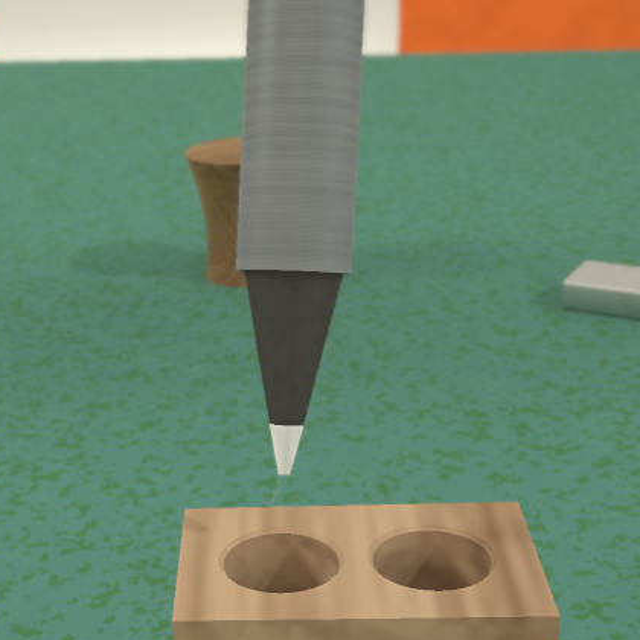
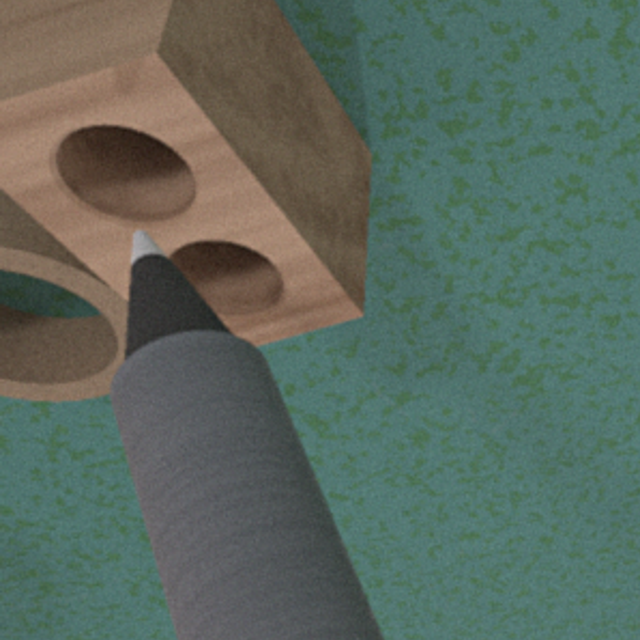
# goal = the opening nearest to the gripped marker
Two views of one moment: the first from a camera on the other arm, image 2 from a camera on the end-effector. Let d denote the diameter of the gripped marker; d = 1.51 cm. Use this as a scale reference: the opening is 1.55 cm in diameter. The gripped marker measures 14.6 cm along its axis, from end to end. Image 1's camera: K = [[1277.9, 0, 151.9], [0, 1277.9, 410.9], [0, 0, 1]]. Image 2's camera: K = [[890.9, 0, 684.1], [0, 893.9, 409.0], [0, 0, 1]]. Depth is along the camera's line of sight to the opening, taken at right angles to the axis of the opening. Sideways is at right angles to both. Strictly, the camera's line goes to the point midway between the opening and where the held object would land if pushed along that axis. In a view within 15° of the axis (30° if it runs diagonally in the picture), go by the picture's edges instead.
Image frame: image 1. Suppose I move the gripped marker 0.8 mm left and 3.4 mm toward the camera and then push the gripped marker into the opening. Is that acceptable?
No. Swing the gripped marker's tail end 4° left and 21° toward the camera, pivoting on its leading end. Then make that move, and guide it straight in.
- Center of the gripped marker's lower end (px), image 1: (284, 474)
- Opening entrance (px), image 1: (280, 558)
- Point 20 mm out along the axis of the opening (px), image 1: (276, 424)
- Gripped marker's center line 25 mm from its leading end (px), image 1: (293, 285)
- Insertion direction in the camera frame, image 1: [0.07, 0.91, 0.42]
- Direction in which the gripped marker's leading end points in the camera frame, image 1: [-0.04, 1.00, 0.08]
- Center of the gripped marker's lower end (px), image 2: (140, 235)
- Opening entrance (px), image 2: (127, 179)
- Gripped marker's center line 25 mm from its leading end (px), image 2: (190, 374)
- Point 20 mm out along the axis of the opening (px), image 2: (94, 292)
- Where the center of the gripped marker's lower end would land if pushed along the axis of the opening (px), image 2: (156, 176)
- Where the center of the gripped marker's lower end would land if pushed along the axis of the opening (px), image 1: (286, 545)

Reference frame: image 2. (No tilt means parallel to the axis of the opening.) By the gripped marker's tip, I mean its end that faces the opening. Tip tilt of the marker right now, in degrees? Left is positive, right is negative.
+17°

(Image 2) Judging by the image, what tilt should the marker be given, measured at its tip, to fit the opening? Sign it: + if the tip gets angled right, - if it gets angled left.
17°

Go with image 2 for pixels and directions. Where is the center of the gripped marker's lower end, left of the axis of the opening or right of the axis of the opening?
Right

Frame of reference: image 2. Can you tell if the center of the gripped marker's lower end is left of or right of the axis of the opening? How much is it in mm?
2.9 mm right
